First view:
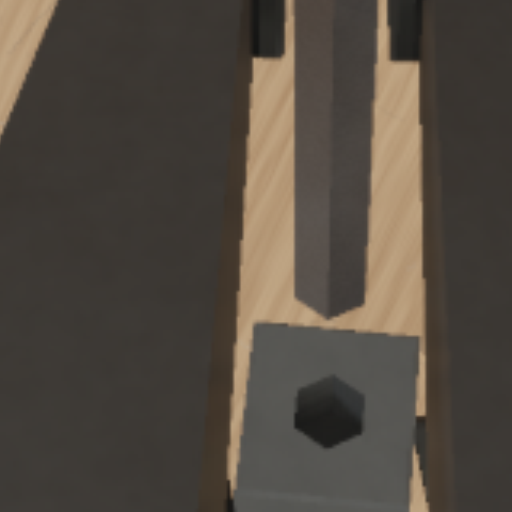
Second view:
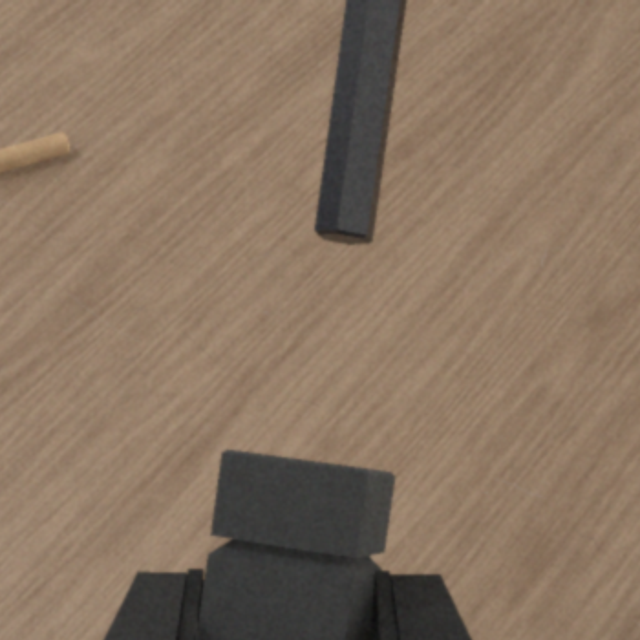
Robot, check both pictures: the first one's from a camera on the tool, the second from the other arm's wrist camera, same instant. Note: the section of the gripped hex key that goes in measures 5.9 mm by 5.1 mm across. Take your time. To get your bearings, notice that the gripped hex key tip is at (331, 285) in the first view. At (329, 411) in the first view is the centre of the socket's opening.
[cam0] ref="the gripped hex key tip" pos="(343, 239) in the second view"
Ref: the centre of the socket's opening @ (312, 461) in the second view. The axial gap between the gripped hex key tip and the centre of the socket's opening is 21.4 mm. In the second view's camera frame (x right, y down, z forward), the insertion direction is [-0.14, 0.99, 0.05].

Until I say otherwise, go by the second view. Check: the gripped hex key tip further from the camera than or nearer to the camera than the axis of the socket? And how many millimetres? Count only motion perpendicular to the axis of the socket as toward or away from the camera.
0 mm
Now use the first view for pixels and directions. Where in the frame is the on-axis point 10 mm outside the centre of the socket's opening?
(330, 355)
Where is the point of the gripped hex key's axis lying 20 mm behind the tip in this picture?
(334, 143)
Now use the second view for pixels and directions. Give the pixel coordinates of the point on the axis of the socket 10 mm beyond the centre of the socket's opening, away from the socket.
(327, 357)
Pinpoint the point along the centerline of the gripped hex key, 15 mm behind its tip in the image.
(365, 81)
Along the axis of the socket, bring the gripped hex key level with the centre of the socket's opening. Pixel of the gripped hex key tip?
(312, 461)
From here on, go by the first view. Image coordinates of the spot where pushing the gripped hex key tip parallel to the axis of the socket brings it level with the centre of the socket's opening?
(328, 411)
